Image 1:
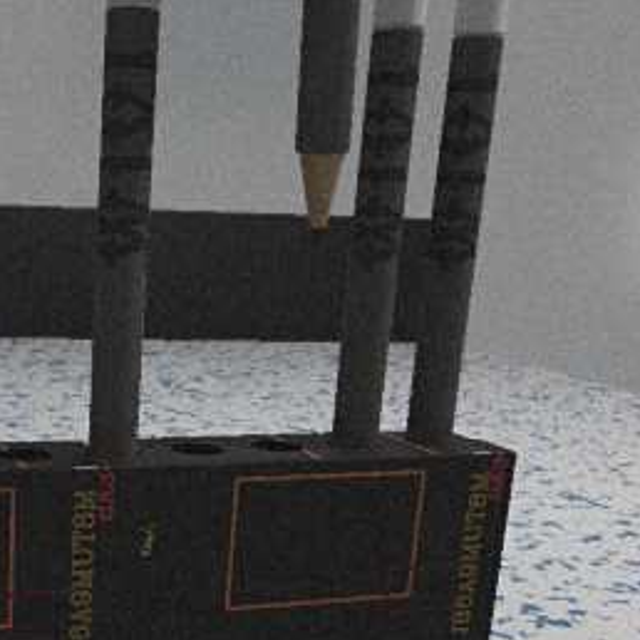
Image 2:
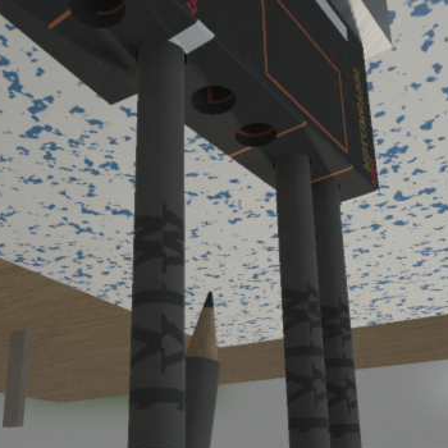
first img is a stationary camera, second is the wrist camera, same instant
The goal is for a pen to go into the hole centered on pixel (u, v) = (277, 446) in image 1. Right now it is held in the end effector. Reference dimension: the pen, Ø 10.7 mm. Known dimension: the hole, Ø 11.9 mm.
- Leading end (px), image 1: (315, 250)
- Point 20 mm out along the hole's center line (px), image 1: (284, 358)
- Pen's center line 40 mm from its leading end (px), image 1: (329, 39)
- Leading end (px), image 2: (210, 291)
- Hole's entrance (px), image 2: (256, 135)
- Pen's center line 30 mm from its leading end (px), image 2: (195, 401)
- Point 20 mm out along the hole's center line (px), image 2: (258, 198)
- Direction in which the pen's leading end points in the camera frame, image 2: [0.14, -0.94, 0.30]
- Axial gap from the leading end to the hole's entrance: 44.3 mm
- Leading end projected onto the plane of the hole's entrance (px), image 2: (208, 149)
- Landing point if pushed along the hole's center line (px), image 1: (296, 461)
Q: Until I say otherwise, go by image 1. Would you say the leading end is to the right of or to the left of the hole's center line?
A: Right
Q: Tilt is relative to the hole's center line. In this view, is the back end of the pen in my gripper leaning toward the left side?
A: Yes
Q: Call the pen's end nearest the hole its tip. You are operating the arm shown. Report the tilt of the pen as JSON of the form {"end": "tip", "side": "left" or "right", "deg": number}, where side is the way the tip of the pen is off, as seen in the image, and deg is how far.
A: {"end": "tip", "side": "right", "deg": 2}
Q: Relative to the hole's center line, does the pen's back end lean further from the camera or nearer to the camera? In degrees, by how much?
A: Nearer, 8°
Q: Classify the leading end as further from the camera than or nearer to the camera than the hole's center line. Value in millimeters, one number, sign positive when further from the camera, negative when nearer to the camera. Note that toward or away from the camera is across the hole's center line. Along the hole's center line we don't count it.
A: -14.4
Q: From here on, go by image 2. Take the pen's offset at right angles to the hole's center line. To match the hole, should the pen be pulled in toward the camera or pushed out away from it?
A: Pulled in
